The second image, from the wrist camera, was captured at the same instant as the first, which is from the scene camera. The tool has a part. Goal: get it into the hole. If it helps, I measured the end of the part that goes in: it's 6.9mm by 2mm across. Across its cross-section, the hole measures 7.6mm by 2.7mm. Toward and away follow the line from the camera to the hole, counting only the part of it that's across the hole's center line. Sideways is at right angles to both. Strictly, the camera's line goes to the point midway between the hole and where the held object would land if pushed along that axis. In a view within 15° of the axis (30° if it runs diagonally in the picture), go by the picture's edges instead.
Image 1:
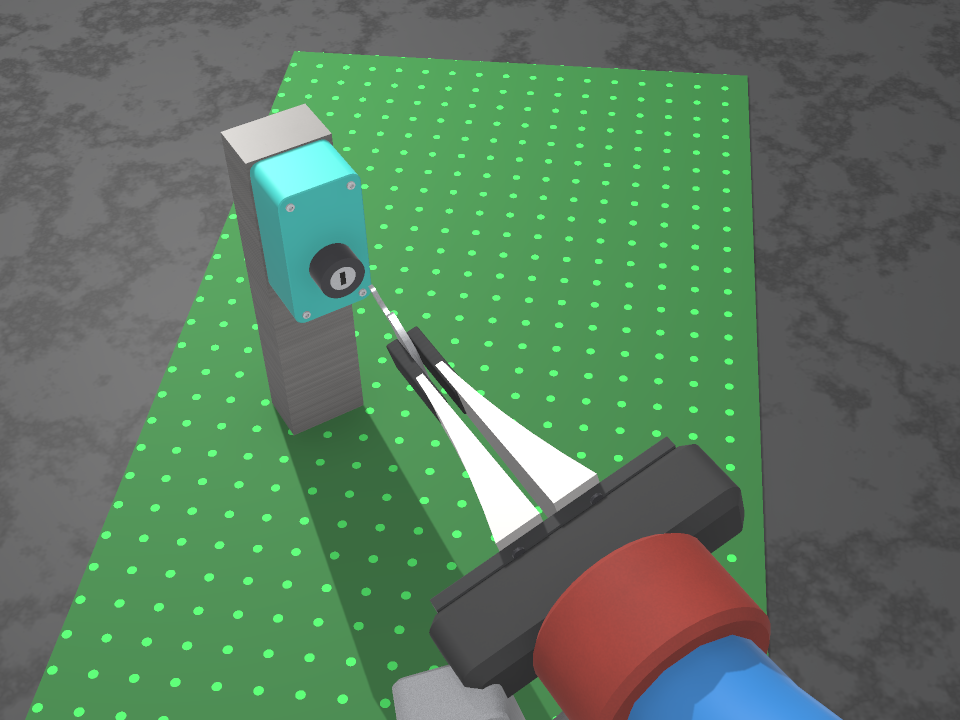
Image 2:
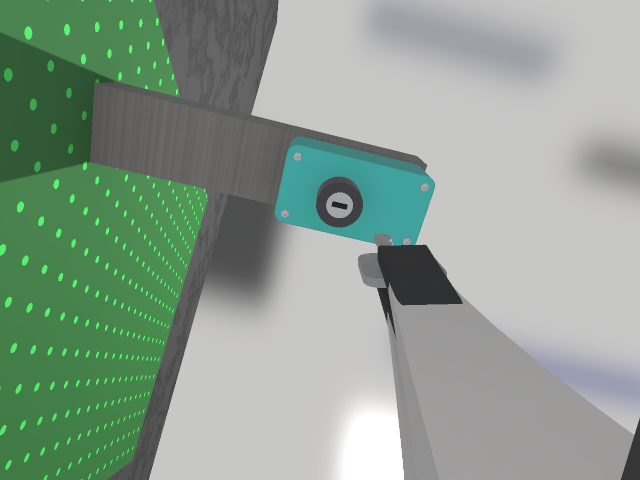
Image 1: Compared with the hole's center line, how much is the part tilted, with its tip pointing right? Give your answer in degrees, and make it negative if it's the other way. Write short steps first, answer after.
Tip at [370, 286]
50 mm back along its center line: [416, 359]
If it were straight, that would be at [426, 355]
The difference has a component of 10.7 px left
At about 2.42 px/mm, that's 10.7 / 2.42 = 4.4 mm
Its back end leans asin(4.4 / 50) = 5° that way, so its tip points right
Final answer: +5

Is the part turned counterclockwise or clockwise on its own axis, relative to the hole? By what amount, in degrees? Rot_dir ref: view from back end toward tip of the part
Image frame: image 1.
Counterclockwise, 15°

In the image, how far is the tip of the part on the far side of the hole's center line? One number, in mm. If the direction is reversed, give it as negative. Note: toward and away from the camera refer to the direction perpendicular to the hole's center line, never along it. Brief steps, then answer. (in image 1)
Image 1: tip at [370, 286], hole at [343, 278]
Image 2: tip at [380, 235], hole at [339, 205]
Let g be the gap along the axis, d the offset away from image 1's camera, and s the offset to the right in image 1
s ≈ 7.4 mm
In image 1 it looks 10.3 mm out along the axis: 0.72 g + 0.69 d - 0.01 s = 10.3
In image 2 it looks 15.5 mm across the axis (right is positive): -1.0 d + 0.03 s = 15.5
Solving: g = 29.0 mm, d = -15.3 mm
Final answer: -15.3
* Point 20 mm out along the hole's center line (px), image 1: [362, 303]
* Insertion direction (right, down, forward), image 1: [-0.52, -0.61, 0.61]
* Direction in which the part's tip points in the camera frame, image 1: [-0.43, -0.64, 0.64]
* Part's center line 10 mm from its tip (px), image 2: [384, 242]
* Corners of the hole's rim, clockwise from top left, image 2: [332, 200], [348, 204], [346, 209], [331, 206]
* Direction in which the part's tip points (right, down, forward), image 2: [-0.02, -0.27, 0.96]
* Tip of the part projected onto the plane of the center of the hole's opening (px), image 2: [373, 214]
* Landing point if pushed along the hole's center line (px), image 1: [340, 249]
